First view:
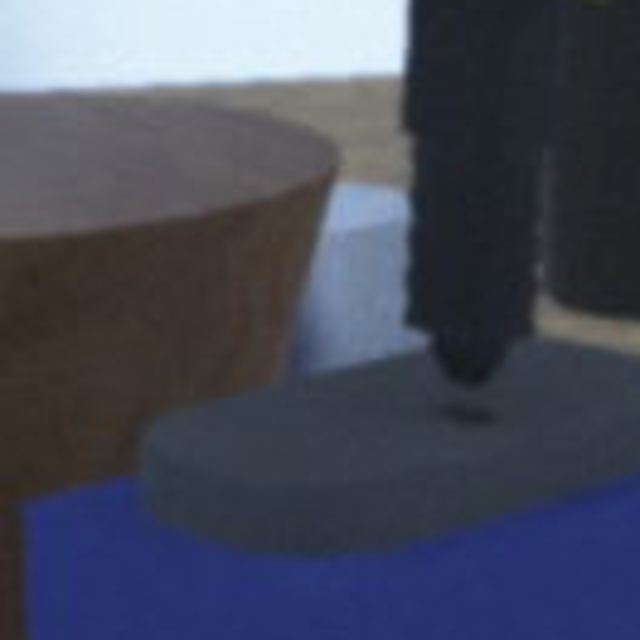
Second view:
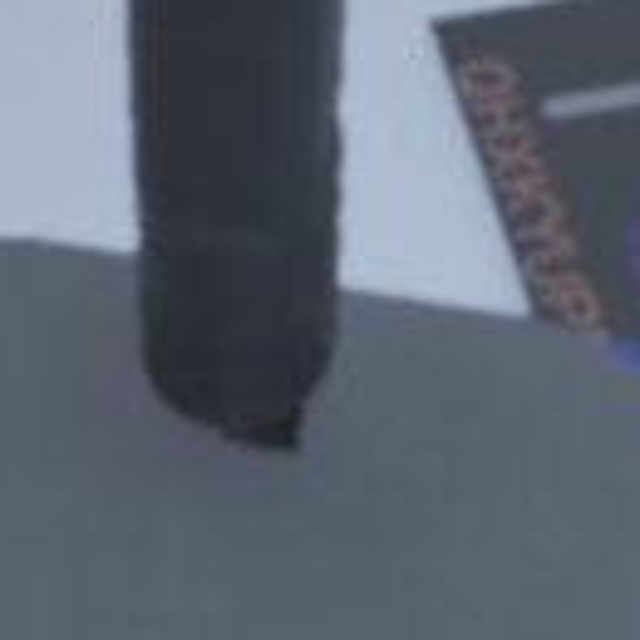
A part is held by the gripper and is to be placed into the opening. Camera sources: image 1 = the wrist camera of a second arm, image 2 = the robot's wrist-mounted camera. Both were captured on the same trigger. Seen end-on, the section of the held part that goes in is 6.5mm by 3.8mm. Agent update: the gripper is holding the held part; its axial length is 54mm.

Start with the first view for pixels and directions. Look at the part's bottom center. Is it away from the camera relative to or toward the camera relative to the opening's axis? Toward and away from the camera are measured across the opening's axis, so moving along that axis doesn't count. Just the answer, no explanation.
away

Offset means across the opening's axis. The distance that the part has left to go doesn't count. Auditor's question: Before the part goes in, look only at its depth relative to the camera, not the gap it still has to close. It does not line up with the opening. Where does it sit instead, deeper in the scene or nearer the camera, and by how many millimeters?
Deeper in the scene, 2 mm

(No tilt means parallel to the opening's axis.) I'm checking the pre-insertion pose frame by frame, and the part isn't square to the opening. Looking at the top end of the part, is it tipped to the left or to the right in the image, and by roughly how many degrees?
To the right, about 3°

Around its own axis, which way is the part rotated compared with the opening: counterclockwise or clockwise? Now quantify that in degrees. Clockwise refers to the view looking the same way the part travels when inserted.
0°
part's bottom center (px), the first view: (466, 382)
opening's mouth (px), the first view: (464, 415)
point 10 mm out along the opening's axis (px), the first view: (464, 306)
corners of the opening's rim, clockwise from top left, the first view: (419, 413), (454, 403), (509, 417), (474, 427)
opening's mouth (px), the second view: (268, 396)
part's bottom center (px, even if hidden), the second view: (239, 388)
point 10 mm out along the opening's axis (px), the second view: (277, 294)
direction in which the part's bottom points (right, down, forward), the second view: [0.00, 0.54, 0.84]
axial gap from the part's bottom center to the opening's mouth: 2 mm
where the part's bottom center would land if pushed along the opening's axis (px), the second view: (237, 412)
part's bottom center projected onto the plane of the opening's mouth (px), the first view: (466, 408)

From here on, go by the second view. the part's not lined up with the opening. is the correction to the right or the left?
to the right
